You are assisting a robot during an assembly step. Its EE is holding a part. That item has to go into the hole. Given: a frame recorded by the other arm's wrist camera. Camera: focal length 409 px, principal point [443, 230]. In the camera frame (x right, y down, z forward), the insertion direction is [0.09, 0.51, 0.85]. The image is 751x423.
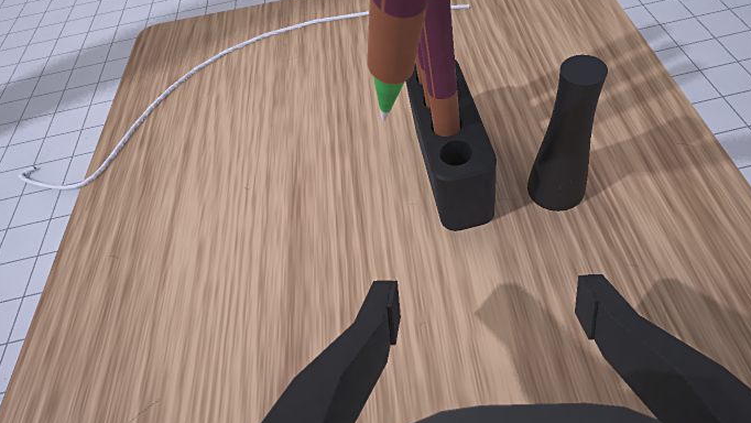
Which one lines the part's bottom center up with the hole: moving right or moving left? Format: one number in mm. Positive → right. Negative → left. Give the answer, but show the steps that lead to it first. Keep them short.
Bottom at [383, 119], hole at [456, 152]
Gap along the axis ≈ 44.0 mm
Pushed straight in, it lands at [405, 194]
Its miss has a component of 56.9 px left
Scale that way ≈ 2.24 px/mm
Offset = 56.9 / 2.24 = 25.4 mm
So: 25.4

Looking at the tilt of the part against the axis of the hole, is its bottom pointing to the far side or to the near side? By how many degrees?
far side, 19°

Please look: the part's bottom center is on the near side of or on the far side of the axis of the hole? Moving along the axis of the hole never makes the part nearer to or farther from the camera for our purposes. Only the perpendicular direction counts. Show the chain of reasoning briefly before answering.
Bottom at [383, 119], hole at [456, 152]
Gap along the axis ≈ 44.0 mm
Pushed straight in, it lands at [405, 194]
Its miss has a component of 31.8 px to the near side
Scale that way ≈ 1.75 px/mm
Offset = 31.8 / 1.75 = 18.2 mm
So: near side

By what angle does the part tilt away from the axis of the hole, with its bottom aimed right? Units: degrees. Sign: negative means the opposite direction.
-14

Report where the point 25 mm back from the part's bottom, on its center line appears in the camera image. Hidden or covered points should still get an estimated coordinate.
[389, 74]

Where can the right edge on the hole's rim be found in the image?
[472, 149]

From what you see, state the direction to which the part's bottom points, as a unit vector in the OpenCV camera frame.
[-0.20, 0.26, 0.95]

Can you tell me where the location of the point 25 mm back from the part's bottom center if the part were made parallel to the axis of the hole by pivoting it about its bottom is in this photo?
[365, 55]

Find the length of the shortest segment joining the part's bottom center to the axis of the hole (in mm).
31.2 mm
